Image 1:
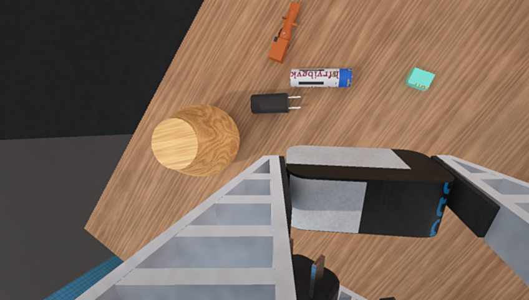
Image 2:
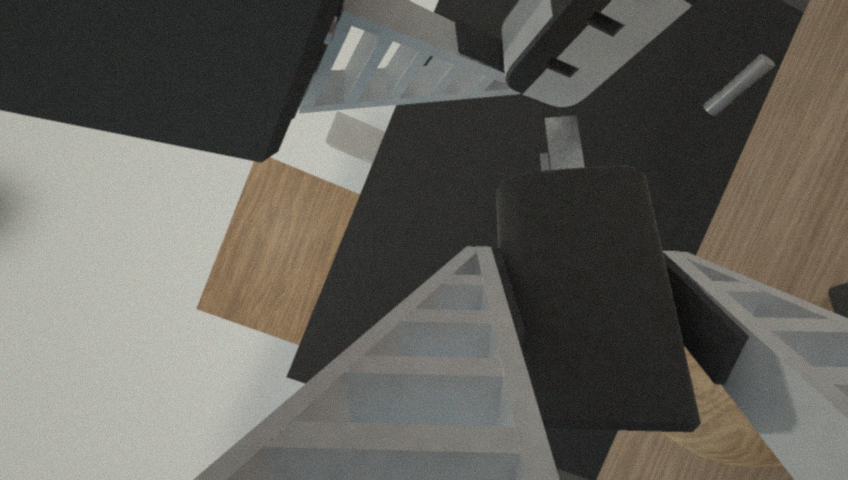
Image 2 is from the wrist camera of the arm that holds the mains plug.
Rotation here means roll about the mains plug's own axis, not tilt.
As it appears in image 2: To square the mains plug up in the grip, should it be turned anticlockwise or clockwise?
Clockwise
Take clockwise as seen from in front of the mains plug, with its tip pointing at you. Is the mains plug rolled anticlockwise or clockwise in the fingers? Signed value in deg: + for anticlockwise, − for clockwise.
-10
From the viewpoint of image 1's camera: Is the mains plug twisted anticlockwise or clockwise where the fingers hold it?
Clockwise
